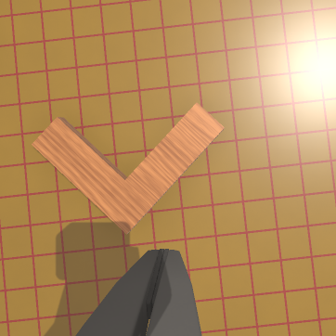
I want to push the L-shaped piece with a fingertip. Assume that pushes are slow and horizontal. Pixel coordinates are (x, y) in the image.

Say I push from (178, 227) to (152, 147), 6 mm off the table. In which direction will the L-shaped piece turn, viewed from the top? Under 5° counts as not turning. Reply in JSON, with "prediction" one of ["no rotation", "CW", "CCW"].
{"prediction": "CCW"}
